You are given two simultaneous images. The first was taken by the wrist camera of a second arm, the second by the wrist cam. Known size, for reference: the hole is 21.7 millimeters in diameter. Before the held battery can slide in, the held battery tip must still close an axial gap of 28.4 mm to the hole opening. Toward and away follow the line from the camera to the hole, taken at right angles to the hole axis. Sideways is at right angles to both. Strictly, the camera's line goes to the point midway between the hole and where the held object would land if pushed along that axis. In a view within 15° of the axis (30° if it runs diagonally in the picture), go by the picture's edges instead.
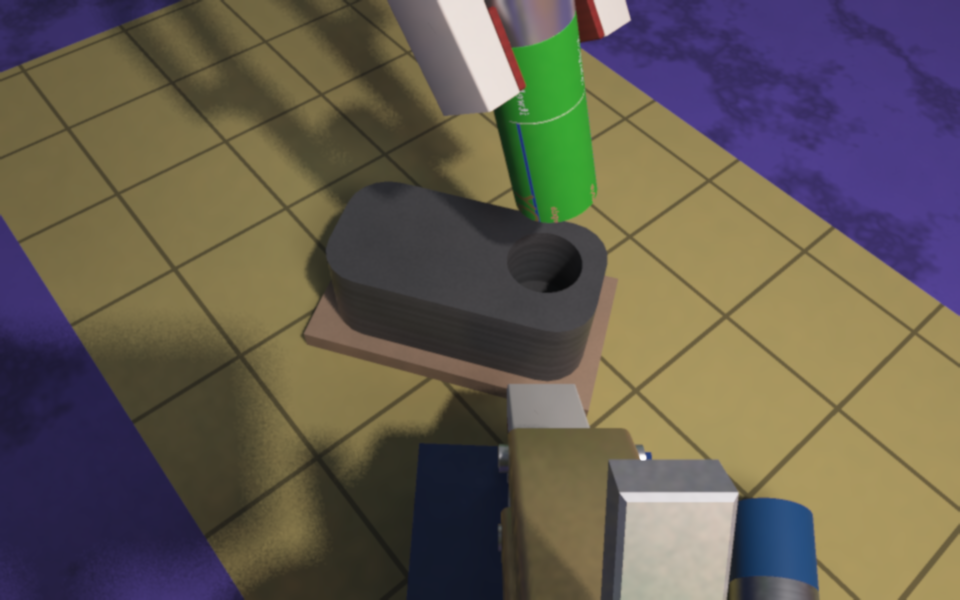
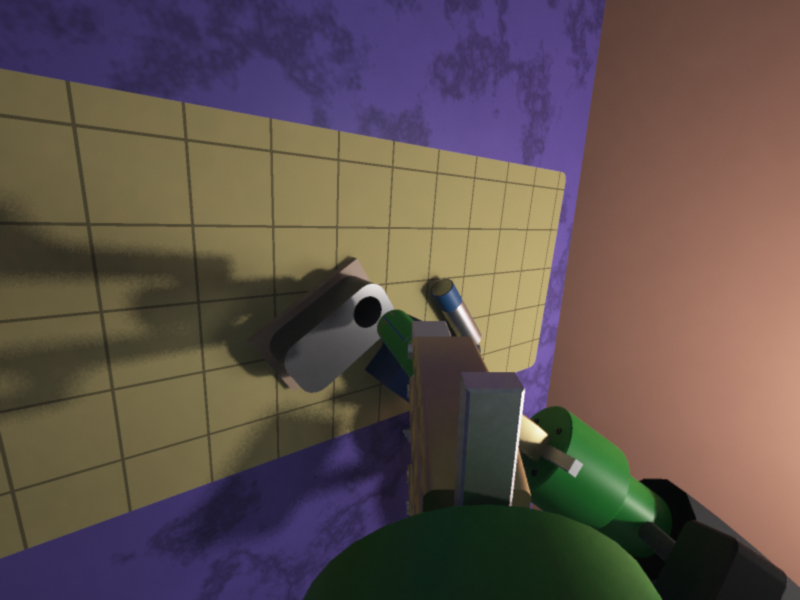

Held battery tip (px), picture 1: (555,193)
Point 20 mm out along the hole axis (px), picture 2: (385,321)
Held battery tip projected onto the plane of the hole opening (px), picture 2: (368,312)
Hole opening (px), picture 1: (544,262)
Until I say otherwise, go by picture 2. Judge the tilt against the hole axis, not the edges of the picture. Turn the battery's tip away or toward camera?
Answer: toward
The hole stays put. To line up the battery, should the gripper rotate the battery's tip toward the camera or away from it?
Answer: Rotate the tip 7° toward the camera.
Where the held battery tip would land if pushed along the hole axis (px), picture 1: (544,262)
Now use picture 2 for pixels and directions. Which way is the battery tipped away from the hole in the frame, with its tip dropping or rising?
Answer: rising
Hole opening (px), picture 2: (368,312)
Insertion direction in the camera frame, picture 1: [-0.03, 0.57, 0.82]
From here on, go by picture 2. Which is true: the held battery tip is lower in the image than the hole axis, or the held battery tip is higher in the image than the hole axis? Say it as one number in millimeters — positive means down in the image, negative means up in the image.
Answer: 0.0
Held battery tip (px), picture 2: (393,325)
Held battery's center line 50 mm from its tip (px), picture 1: (523,15)
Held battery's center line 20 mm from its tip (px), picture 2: (407,341)
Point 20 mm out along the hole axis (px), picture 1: (552,215)
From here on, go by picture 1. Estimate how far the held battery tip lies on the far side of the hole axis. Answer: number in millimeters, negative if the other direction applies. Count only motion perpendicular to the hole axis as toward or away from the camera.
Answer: 0.0
